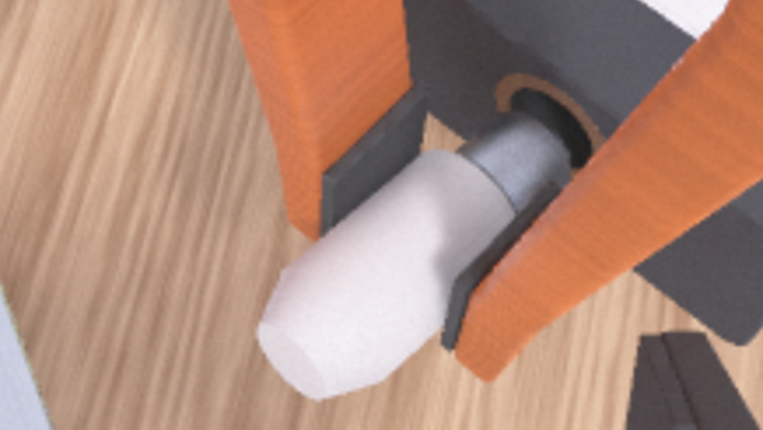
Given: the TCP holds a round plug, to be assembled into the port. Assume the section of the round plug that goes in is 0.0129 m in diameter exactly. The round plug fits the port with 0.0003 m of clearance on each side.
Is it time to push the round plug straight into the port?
No. Tilt the round plug's back end 4° to the right and 5° further from the camera, pivoting on its leading end. Shift the round plug 1.6 mm nearer to the camera. Then guide it straight in.

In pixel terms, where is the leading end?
(540, 144)

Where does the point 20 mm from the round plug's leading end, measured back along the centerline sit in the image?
(435, 236)

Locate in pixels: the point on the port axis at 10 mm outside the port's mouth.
(501, 180)

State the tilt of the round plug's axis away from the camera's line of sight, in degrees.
57°

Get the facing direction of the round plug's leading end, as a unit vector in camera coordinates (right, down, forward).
[0.71, -0.61, 0.35]

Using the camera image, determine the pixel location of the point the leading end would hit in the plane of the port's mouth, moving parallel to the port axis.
(549, 135)

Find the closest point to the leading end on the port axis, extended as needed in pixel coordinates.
(542, 137)
